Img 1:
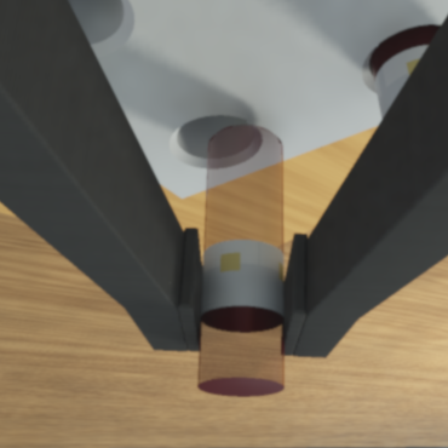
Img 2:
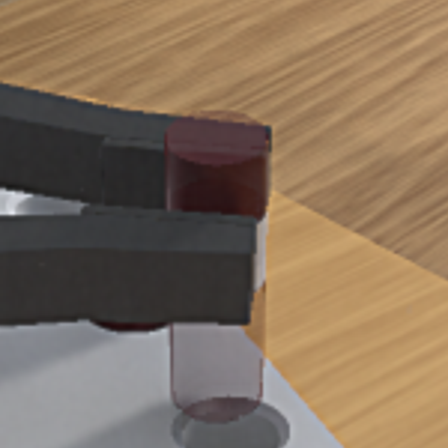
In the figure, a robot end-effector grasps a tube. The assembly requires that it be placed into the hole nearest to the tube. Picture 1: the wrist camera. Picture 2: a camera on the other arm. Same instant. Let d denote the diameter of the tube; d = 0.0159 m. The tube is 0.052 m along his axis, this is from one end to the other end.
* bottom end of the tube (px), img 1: [245, 144]
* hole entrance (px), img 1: [216, 143]
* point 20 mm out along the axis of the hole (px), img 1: [223, 226]
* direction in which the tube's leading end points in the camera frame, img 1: [0.00, -0.93, 0.36]
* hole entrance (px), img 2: [230, 429]
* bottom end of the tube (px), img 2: [216, 395]
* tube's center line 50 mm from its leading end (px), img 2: [216, 149]
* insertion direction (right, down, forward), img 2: [-0.02, 0.85, 0.53]
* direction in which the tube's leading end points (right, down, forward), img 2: [-0.02, 0.78, 0.62]
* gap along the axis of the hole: 2.7 mm
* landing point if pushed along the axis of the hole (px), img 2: [216, 408]
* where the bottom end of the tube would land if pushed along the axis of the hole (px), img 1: [244, 133]
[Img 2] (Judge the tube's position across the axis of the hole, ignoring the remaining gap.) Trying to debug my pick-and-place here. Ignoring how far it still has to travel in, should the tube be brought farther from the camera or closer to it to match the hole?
Closer
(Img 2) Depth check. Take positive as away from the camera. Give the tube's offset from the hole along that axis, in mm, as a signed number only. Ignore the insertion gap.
+6.4
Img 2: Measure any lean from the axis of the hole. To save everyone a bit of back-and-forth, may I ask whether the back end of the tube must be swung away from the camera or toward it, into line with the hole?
Away
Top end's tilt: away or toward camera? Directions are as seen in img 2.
toward
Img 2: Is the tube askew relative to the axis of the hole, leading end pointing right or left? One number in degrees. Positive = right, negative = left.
1
